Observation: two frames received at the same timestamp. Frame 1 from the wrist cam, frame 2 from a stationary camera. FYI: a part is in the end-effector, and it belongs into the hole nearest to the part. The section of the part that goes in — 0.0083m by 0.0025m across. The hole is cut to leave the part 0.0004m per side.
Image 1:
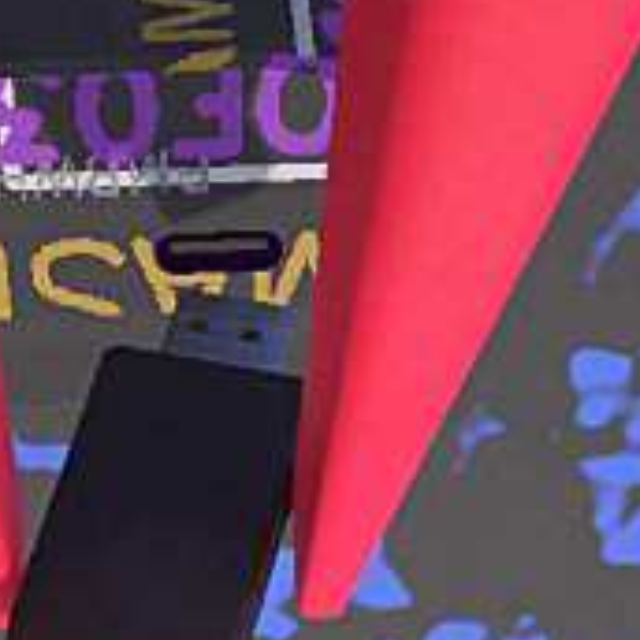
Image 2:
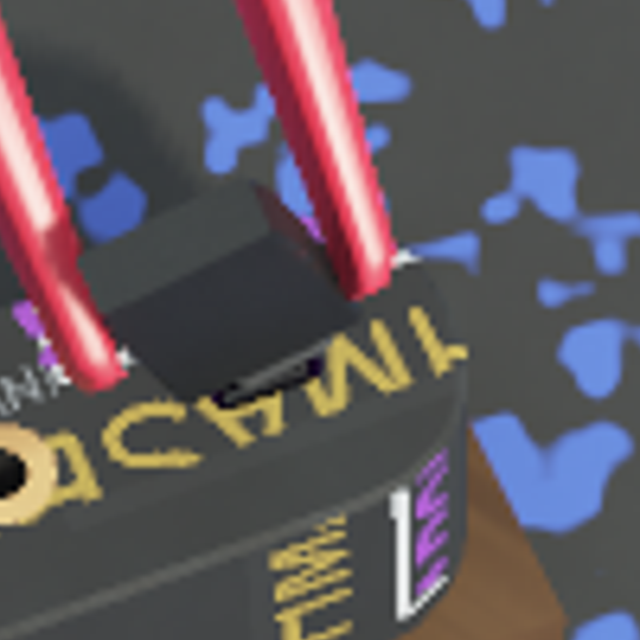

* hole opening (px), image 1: x=218, y=252
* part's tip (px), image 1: x=237, y=307
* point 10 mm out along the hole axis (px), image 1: x=223, y=340
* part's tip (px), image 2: x=283, y=354
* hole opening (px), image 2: x=265, y=378
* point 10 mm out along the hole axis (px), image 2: x=261, y=309
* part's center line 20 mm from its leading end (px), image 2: x=223, y=294
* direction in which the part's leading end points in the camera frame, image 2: [0.20, 0.23, 0.95]
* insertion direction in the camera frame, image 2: [0.01, 0.52, 0.85]
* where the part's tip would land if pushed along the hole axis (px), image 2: x=285, y=386
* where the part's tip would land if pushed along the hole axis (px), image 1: x=234, y=267
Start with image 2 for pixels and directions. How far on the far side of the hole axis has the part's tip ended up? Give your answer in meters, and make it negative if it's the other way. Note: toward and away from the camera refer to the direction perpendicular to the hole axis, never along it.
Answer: -0.0008
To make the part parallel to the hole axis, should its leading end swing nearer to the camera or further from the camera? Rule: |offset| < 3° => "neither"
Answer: nearer
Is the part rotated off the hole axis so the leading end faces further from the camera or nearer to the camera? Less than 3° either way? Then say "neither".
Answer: further
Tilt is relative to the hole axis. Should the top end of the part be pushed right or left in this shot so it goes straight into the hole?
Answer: Right.
